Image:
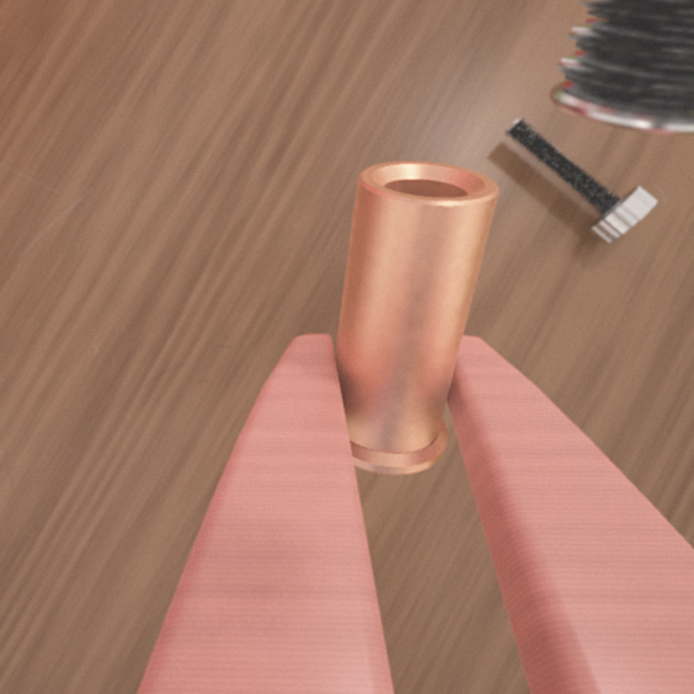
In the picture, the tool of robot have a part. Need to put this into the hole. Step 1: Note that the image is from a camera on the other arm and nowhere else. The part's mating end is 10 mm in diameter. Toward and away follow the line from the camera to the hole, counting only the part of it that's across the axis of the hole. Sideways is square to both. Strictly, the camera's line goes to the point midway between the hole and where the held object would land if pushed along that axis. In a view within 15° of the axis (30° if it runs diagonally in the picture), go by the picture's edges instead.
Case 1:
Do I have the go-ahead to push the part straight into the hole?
No. Swing the part's back end 3 deg left and 3 deg farther from the camera, pivoting on its tip. Move the part 14.1 mm left and 34.9 mm farther from the camera. Then slide it straight in.
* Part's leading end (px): (634, 111)
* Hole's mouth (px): (427, 179)
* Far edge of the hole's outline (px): (432, 168)
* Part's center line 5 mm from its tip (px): (673, 19)
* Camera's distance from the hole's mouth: 8.4 cm
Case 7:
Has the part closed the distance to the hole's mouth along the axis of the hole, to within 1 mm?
No
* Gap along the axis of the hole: 16.1 mm
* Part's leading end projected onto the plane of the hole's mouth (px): (556, 337)
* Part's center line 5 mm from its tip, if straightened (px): (666, 18)
